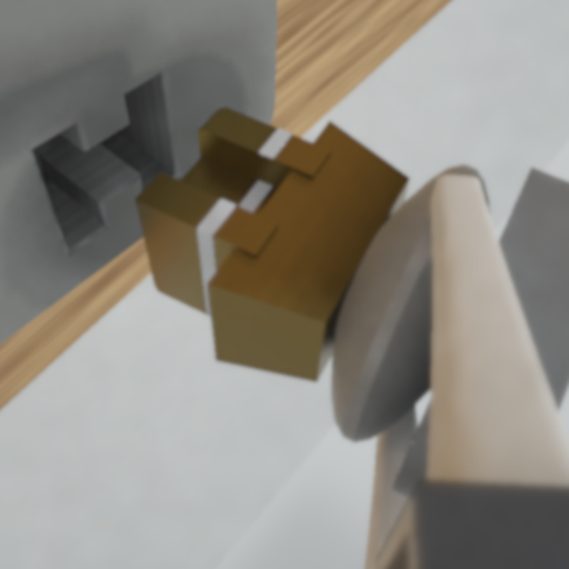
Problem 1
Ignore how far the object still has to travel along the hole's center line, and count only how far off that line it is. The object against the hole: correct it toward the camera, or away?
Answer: toward the camera

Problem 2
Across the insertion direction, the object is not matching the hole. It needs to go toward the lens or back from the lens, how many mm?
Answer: Toward the lens, 1.2 mm.

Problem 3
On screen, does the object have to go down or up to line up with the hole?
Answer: Down

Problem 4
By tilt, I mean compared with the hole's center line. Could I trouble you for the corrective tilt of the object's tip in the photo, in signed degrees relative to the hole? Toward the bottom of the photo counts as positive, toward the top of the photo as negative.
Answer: -11.7°

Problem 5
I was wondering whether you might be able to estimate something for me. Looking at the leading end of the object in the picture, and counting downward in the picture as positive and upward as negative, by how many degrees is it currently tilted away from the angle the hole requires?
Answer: +11.7°

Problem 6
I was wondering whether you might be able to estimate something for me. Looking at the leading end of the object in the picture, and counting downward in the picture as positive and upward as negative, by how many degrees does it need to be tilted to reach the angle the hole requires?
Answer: -11.7°

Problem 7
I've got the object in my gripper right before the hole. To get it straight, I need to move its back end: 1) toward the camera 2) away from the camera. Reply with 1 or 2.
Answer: 1

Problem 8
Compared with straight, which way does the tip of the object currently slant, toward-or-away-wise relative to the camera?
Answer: Toward the camera
